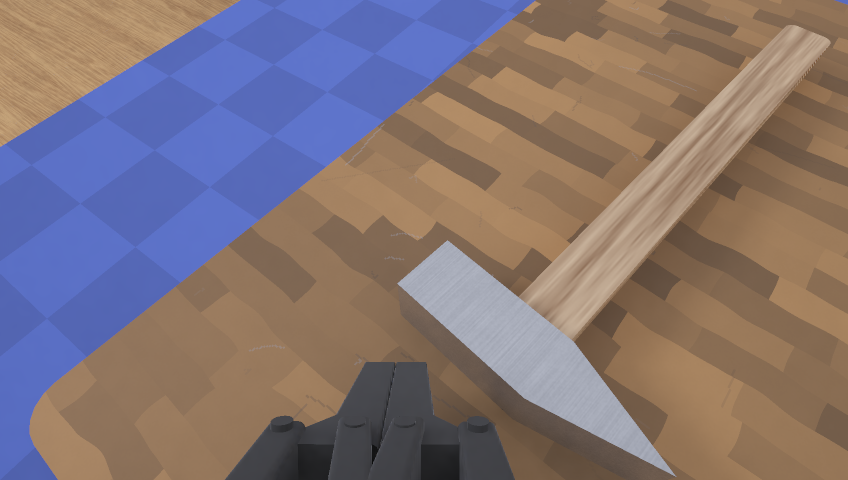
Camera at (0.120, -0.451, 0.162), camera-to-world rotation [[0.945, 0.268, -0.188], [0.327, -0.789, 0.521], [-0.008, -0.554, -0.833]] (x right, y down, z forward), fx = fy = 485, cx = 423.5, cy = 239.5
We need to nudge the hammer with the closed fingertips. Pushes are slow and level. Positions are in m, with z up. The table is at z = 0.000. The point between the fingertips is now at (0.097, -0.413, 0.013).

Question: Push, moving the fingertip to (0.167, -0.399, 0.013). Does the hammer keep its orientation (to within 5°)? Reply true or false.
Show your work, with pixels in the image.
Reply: The push goes from (395, 391) to (638, 423).
In the image, it goes mostly right.
The center of mass is at (536, 317).
The push's line passes below the center of mass.
Pushing right, below the center of mass, turns it counterclockwise.
Answer: false
